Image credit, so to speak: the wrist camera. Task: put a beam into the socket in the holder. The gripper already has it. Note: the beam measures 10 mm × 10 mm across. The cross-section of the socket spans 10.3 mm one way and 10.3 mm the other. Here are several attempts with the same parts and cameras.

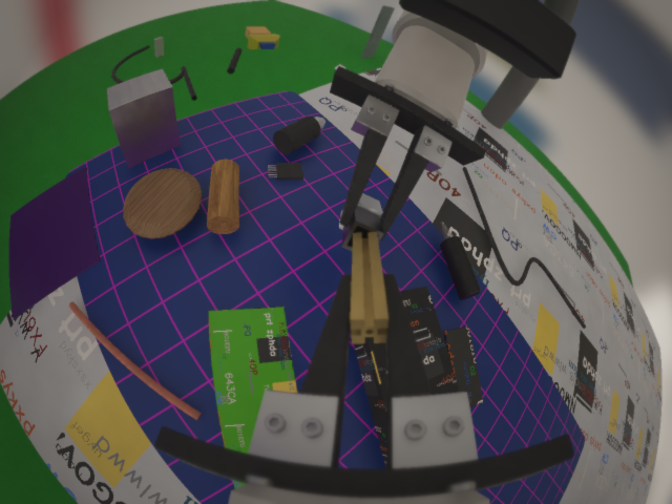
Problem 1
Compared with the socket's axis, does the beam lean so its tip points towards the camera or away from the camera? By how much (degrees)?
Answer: Towards, 1.8°
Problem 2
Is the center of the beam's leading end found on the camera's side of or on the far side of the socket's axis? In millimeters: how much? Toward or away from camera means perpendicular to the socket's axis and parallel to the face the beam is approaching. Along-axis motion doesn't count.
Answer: Far side, 1.2 mm
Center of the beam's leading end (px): [365, 242]

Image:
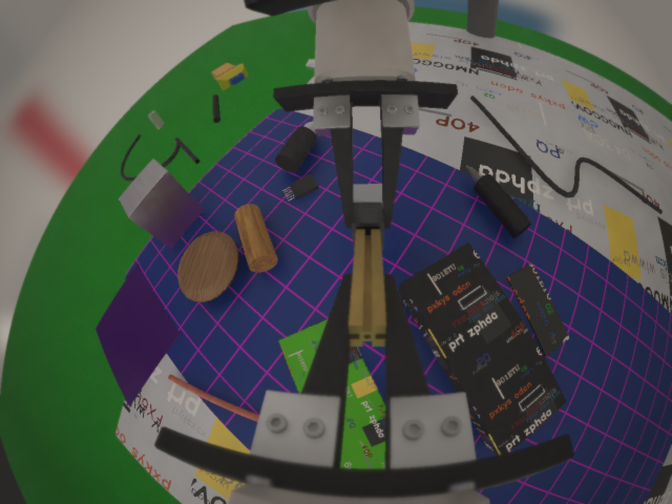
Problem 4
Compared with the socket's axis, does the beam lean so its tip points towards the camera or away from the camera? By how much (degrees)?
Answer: 0.0°
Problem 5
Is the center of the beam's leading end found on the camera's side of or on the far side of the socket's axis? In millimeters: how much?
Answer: 0.0 mm
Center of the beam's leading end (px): [368, 239]

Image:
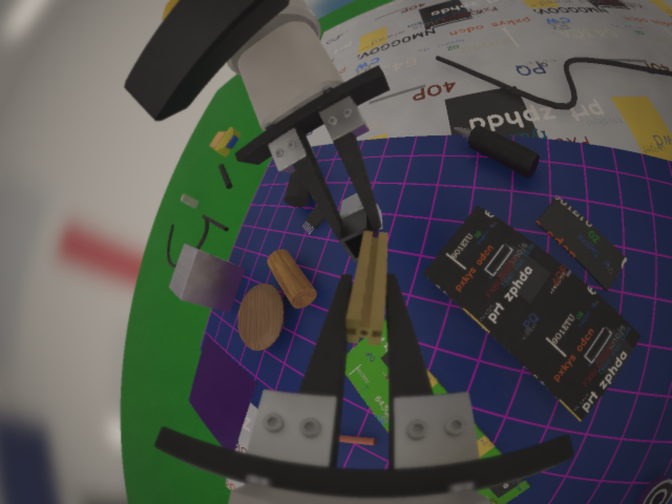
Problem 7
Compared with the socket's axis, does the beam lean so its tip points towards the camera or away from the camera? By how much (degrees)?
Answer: Away, 2.7°
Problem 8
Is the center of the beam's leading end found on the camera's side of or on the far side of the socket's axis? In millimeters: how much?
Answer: Camera's side, 3.8 mm
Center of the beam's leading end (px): [375, 242]

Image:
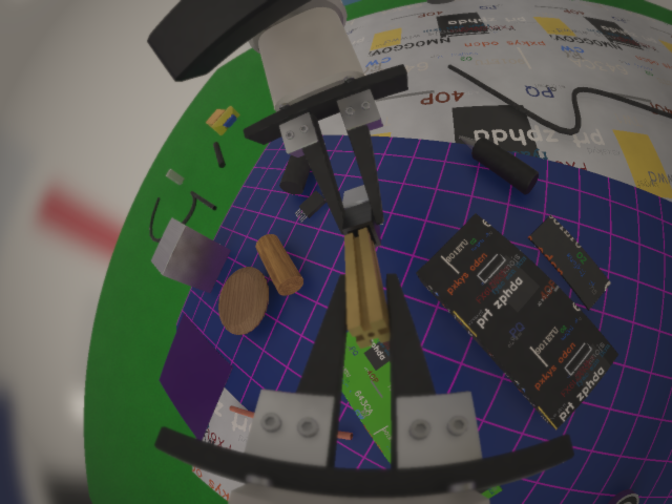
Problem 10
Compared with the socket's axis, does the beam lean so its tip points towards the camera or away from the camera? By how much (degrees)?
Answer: Away, 1.8°
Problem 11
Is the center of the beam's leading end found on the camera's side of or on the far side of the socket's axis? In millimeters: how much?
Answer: Camera's side, 1.4 mm
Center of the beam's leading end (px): [359, 241]

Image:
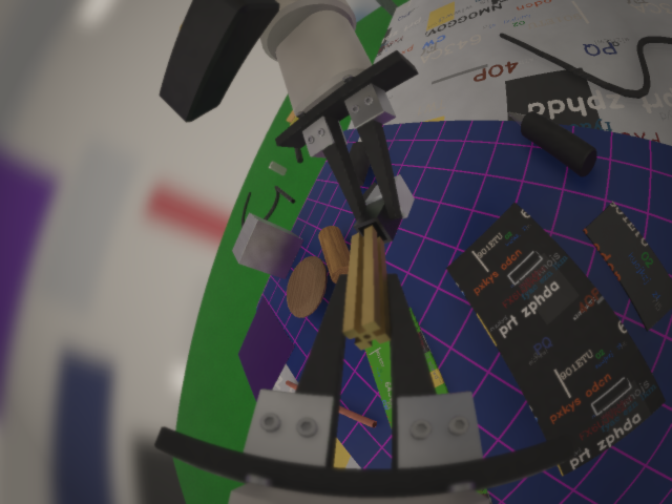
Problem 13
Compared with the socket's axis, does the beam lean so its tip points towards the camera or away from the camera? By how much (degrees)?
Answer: Away, 13.0°
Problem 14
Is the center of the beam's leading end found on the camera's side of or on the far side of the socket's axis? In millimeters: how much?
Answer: Camera's side, 2.6 mm
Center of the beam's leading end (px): [368, 239]
